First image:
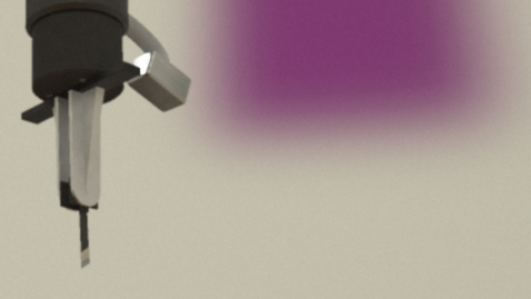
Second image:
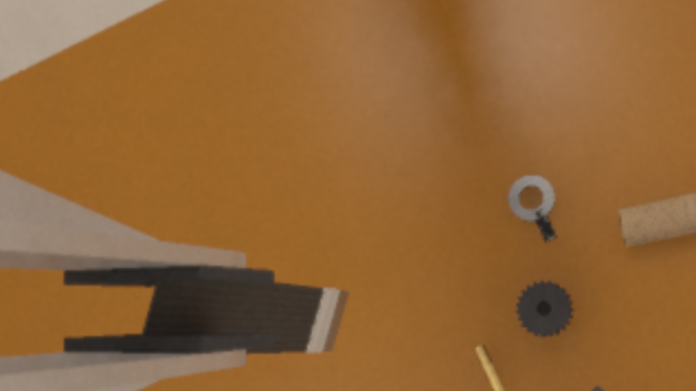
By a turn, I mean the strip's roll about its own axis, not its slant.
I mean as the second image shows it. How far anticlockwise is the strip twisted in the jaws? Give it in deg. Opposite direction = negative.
-18
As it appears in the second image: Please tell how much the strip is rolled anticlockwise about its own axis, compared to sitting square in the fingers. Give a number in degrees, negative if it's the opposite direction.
-18
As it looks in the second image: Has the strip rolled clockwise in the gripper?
yes
